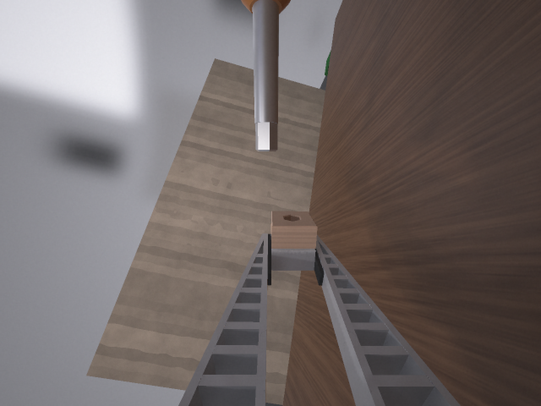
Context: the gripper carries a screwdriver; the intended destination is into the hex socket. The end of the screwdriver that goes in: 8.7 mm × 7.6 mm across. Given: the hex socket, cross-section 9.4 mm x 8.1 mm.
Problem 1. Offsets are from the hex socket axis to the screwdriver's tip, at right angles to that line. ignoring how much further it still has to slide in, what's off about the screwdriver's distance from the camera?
it's too close
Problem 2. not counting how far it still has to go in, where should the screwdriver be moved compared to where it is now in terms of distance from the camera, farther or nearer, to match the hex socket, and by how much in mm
farther, 17 mm
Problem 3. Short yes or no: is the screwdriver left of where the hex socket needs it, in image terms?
Yes
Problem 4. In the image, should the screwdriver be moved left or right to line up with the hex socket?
Right
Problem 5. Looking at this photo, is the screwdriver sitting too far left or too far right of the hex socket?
It's sitting too far left.
